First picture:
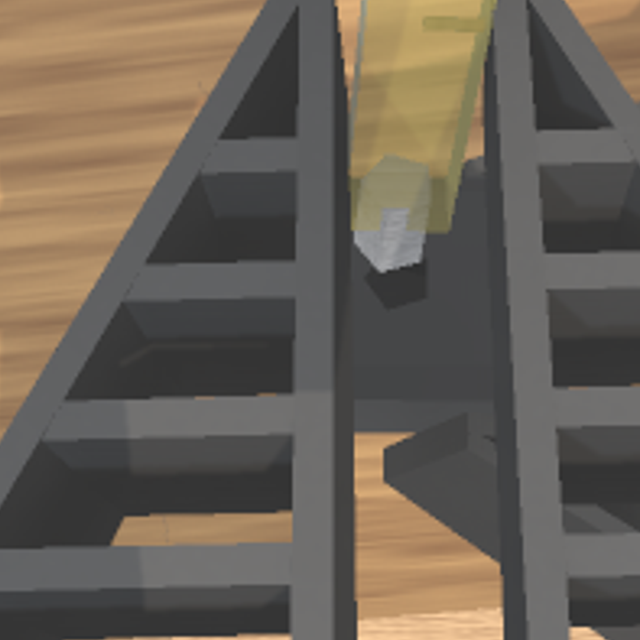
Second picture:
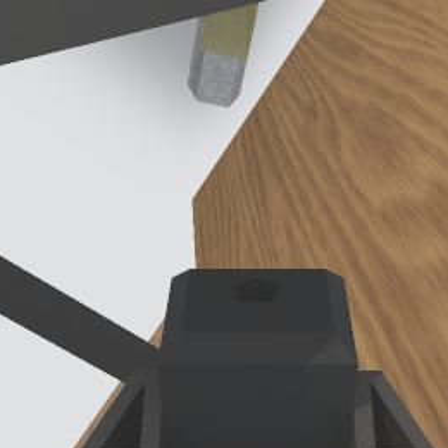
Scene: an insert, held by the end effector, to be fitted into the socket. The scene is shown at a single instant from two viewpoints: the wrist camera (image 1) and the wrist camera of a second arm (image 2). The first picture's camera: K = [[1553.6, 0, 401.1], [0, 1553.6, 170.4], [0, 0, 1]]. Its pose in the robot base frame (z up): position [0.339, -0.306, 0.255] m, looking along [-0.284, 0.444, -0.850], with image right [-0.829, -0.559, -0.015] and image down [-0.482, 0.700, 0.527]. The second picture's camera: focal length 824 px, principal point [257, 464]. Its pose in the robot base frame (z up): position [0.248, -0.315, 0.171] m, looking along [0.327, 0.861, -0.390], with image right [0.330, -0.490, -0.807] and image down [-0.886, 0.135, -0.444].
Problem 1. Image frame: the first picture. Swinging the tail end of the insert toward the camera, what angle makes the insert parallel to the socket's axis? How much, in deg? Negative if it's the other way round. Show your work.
Tip at [389, 244]
20 mm back along its center line: [415, 78]
If it were straight, that would be at [380, 139]
The difference has a component of 62.1 px away from the camera
At about 14.39 px/mm, that's 62.1 / 14.39 = 4.3 mm
Its tail end leans asin(4.3 / 20) = 12° that way, so its tip points toward the camera
Answer: 12

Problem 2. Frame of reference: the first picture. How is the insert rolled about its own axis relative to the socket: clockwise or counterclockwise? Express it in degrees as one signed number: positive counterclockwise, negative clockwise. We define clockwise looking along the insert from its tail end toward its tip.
2

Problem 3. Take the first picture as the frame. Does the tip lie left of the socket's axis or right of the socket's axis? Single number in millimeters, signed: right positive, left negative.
-0.5

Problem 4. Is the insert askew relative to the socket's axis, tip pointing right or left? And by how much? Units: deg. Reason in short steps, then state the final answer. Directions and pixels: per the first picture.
Tip at [389, 244]
20 mm back along its center line: [415, 78]
If it were straight, that would be at [380, 139]
The difference has a component of 38.9 px right
At about 15.78 px/mm, that's 38.9 / 15.78 = 2.5 mm
Its tail end leans asin(2.5 / 20) = 7° that way, so its tip points left
Answer: left, 7°

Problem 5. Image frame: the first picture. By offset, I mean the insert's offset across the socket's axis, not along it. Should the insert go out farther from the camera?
Yes
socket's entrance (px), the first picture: [398, 278]
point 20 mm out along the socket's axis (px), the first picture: [392, 197]
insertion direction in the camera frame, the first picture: [0.02, 0.37, 0.93]
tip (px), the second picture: [213, 95]
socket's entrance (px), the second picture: [256, 290]
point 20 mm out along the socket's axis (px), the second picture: [256, 105]
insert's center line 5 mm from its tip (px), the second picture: [223, 41]
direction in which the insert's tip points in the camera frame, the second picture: [-0.23, 0.67, 0.71]
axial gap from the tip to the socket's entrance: 20.9 mm
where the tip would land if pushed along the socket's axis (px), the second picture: [219, 289]
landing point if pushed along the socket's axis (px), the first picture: [396, 323]
